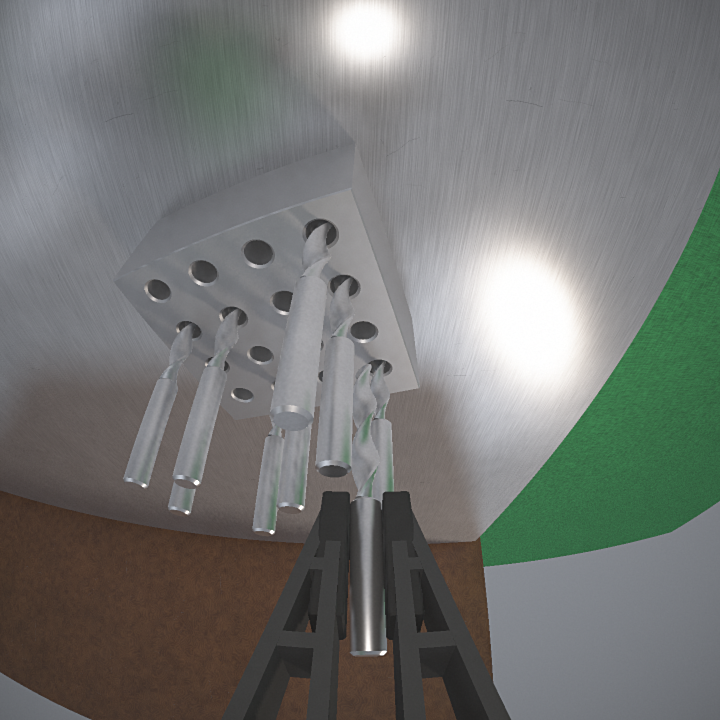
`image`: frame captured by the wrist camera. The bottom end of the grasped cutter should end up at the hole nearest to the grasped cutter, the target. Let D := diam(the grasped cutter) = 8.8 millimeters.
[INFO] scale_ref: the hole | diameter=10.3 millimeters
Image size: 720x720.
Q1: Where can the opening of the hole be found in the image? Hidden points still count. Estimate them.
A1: [363, 332]

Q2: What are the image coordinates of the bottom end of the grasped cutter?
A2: [363, 371]

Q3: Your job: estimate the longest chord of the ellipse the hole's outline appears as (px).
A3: 26 px

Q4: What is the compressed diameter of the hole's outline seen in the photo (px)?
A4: 18 px

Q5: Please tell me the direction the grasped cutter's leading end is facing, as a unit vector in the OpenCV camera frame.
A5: [-0.02, -0.69, 0.72]

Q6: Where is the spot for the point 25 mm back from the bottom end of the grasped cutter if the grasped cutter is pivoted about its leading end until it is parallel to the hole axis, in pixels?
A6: [363, 430]

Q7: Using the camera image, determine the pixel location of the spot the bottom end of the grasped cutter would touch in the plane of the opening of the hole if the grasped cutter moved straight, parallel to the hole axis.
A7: [363, 332]

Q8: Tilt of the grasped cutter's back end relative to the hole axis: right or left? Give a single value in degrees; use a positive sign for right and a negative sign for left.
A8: +1

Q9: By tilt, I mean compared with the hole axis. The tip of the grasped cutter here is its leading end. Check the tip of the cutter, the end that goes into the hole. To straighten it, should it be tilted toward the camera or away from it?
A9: Toward the camera
